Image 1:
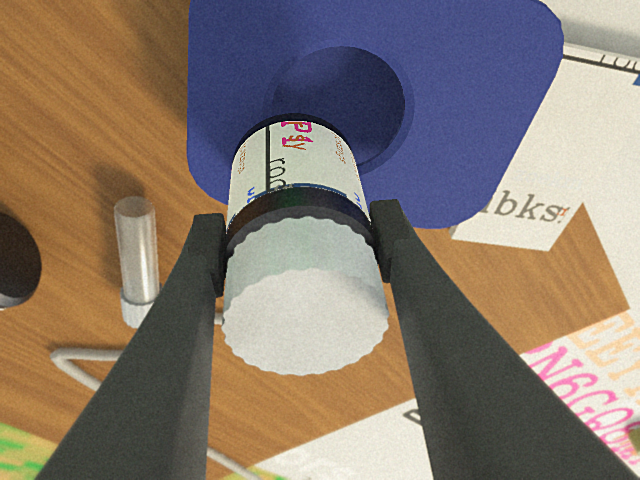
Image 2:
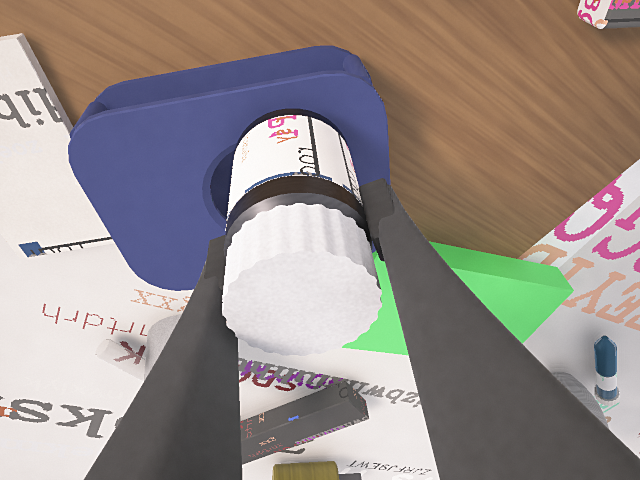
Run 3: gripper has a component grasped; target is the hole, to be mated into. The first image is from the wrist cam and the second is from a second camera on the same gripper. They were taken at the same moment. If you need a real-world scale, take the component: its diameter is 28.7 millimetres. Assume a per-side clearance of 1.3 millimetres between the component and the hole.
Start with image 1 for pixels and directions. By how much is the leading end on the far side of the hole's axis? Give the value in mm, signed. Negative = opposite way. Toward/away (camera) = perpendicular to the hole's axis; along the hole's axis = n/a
9

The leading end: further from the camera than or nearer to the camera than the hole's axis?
further

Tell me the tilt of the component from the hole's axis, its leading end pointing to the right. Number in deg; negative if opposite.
-1

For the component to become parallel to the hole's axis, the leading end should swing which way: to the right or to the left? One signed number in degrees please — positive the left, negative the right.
-1

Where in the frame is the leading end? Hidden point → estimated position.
(293, 164)

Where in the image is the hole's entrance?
(338, 116)

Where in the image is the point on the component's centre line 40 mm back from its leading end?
(303, 286)

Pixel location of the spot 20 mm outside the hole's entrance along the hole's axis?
(348, 162)

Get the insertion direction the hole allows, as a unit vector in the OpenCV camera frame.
[-0.07, -0.66, 0.75]

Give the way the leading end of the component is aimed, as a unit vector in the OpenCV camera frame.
[-0.08, -0.66, 0.75]

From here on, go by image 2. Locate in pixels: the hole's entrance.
(267, 194)

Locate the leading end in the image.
(292, 158)

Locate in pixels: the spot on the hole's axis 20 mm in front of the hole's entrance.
(269, 242)

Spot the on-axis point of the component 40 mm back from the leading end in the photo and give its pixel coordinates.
(300, 270)

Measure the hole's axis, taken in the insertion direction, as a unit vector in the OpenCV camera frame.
[-0.10, -0.65, 0.75]

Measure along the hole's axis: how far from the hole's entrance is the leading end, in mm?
4 mm

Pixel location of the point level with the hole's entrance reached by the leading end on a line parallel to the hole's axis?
(291, 150)

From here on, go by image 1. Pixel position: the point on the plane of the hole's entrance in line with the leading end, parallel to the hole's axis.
(293, 156)
